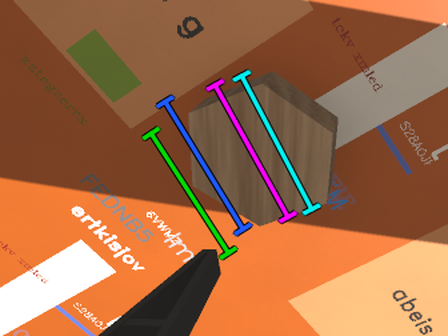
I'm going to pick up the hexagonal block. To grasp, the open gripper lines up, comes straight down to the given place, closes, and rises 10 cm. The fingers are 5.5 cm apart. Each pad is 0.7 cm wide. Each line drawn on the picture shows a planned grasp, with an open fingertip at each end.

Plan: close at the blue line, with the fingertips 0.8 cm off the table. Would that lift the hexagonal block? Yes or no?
No
